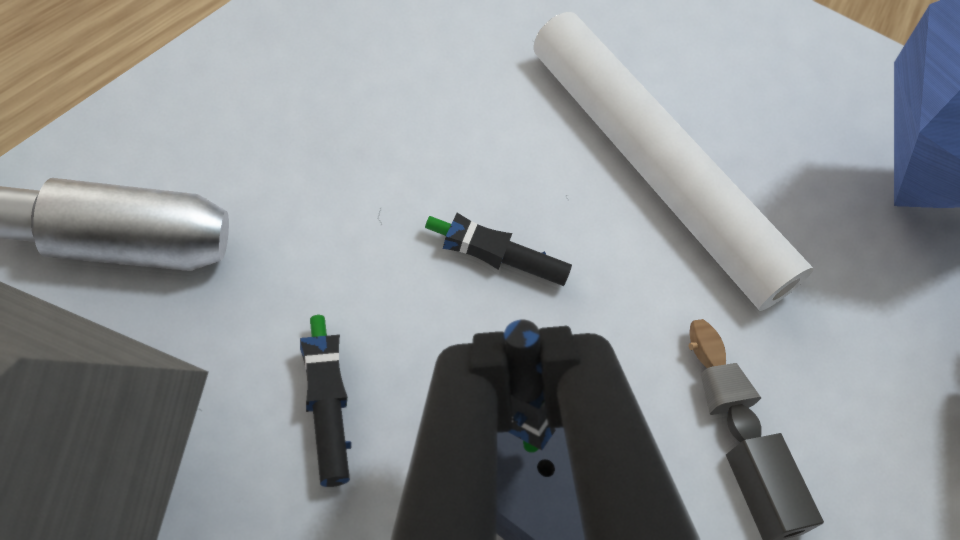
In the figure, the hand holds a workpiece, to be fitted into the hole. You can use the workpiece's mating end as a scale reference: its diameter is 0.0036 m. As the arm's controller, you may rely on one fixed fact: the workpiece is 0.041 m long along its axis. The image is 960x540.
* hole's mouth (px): (546, 468)
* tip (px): (531, 445)
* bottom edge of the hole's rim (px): (546, 477)
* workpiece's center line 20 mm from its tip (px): (527, 396)
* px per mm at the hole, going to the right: 4.3
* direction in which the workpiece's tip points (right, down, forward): [0.09, 0.66, 0.74]
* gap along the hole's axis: 5 mm
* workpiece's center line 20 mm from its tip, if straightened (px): (556, 407)
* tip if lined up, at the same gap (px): (552, 459)
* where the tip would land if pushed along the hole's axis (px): (525, 454)
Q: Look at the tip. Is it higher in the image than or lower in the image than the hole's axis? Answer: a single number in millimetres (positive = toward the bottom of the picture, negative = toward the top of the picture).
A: -3
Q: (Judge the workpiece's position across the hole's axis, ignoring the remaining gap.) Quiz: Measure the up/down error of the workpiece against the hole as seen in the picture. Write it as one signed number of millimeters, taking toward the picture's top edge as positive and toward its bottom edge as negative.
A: +3 mm
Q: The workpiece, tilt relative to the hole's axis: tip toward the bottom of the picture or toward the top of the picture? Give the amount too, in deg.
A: 7° down
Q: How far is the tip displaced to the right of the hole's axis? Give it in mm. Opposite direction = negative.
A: -5
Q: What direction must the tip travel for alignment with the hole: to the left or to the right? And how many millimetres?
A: 5 mm right
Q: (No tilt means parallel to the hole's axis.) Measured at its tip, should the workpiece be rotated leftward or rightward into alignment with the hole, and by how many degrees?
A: Leftward, 16°
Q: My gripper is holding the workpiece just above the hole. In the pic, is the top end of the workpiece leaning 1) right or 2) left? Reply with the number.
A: 2
